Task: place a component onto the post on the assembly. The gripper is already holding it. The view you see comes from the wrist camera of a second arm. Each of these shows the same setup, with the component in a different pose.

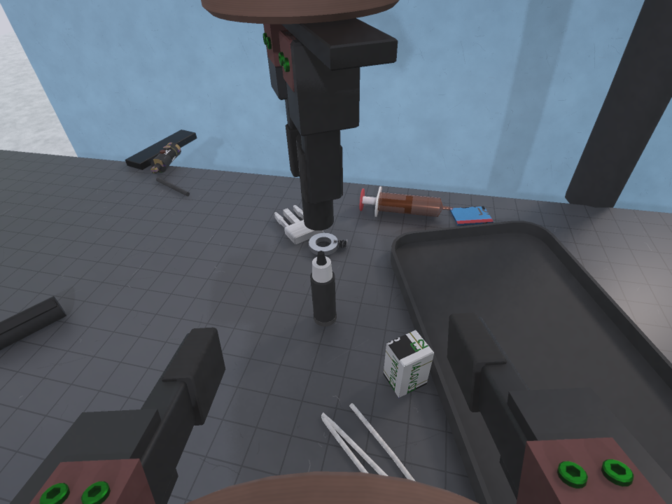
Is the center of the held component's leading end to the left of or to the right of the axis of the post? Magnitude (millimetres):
0.0 mm
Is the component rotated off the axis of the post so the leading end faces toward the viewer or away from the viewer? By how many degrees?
0°

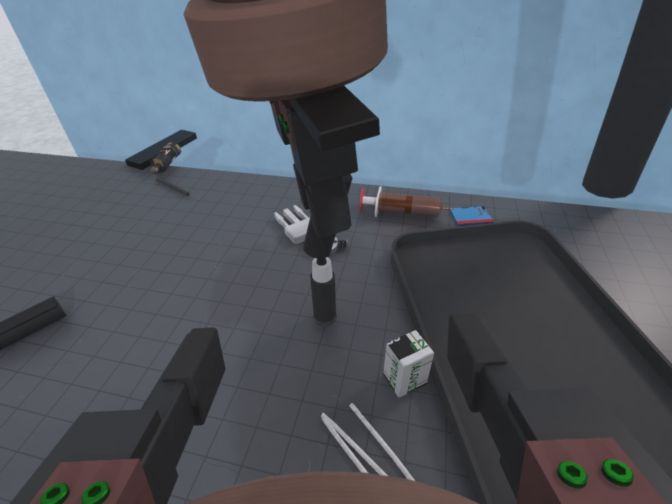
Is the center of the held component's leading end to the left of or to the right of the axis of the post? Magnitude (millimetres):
Left, 2.4 mm
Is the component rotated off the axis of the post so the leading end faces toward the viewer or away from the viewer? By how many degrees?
Toward, 4°

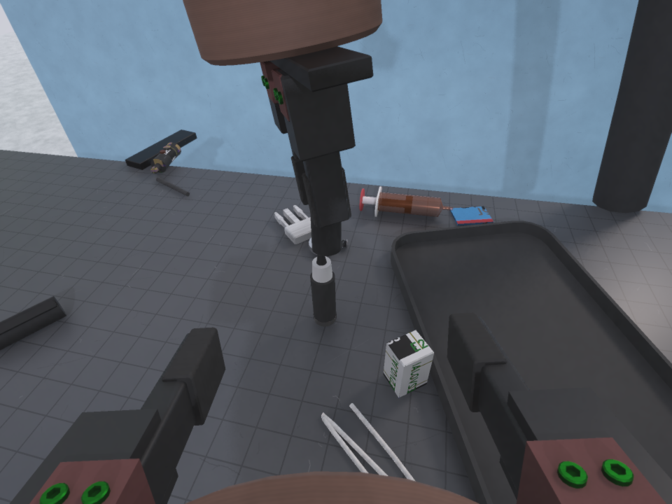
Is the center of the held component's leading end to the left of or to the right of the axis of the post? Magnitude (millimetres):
Right, 3.4 mm
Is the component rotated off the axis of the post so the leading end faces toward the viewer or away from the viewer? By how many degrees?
Toward, 9°

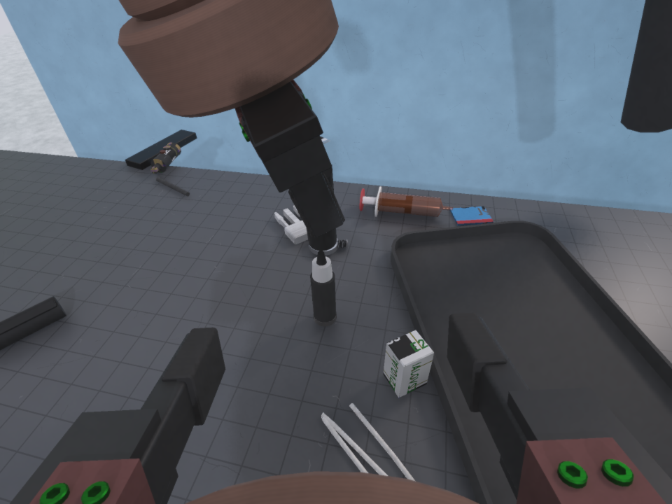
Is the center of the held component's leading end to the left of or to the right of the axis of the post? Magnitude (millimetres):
Right, 1.4 mm
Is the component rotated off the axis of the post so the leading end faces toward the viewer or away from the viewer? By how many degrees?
Away, 8°
